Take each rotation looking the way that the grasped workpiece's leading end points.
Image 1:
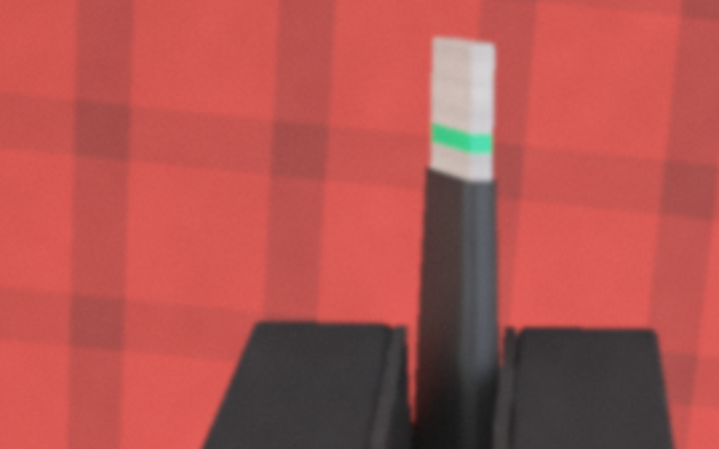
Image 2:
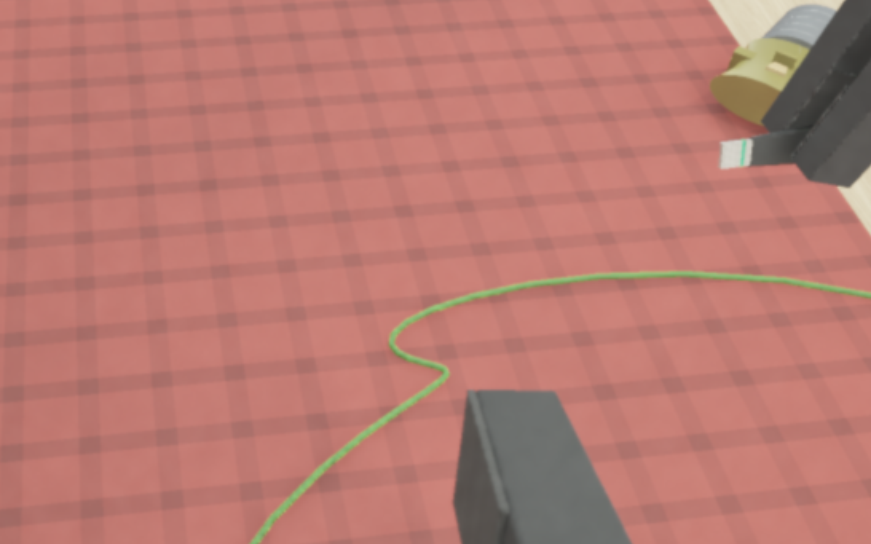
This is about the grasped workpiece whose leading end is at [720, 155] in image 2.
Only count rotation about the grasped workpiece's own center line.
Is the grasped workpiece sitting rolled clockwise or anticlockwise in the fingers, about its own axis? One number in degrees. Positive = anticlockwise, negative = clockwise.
-26
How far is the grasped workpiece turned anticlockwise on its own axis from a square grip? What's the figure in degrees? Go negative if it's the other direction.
-26
